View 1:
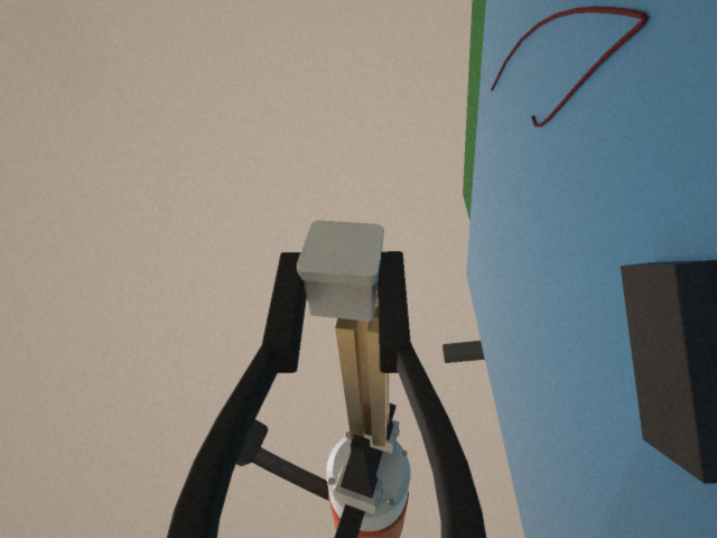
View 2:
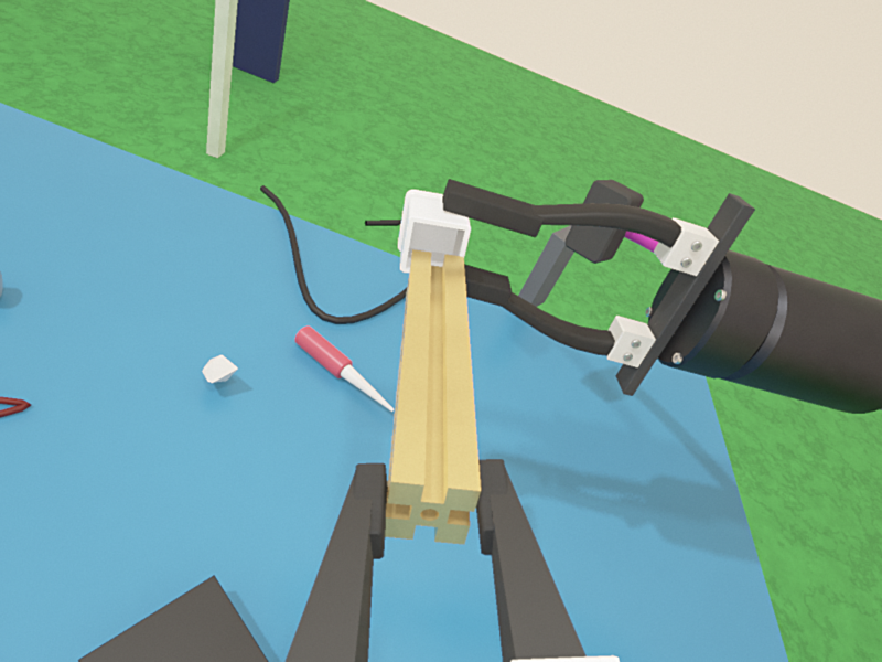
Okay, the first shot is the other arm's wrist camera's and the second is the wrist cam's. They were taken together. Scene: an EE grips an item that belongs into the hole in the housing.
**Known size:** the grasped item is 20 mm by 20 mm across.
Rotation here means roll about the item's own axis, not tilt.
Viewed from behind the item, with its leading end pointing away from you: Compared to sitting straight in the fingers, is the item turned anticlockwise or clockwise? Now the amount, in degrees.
clockwise, 9°
